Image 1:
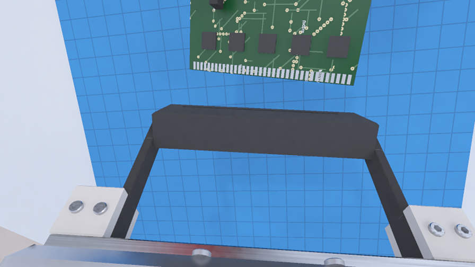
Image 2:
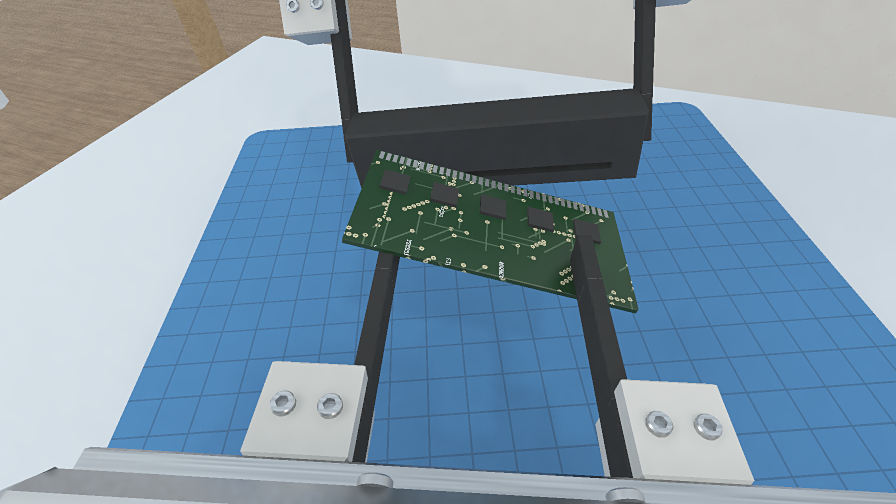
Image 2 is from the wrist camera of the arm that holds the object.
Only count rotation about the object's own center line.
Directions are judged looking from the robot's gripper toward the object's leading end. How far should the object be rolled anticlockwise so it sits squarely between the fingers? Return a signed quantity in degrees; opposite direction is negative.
13
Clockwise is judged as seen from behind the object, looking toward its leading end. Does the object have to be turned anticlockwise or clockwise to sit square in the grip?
anticlockwise
